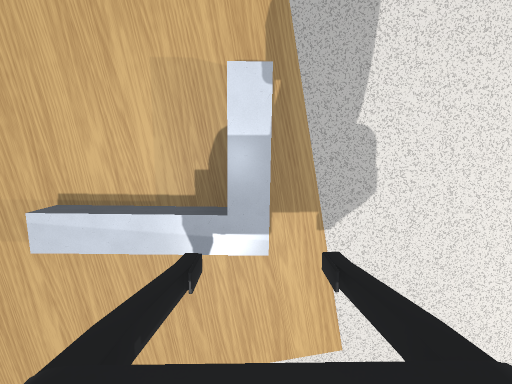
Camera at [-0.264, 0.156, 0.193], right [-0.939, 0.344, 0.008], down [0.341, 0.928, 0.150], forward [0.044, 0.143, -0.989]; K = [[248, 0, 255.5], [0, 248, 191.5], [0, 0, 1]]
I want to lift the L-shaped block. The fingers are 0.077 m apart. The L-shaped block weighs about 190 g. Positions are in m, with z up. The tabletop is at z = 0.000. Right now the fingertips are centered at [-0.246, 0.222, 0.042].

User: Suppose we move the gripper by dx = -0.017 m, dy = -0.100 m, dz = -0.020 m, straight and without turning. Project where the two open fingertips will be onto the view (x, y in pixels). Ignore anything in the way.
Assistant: [175, 107] and [291, 106]

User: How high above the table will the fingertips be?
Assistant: 0.022 m

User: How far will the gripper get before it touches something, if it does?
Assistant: All the way

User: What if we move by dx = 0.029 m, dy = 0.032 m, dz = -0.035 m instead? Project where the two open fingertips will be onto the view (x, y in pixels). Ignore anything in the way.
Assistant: [192, 290] and [288, 289]

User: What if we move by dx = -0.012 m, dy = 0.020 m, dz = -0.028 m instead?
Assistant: [233, 263] and [334, 262]

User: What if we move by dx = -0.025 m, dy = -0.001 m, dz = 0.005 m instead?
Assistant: [237, 251] and [361, 250]
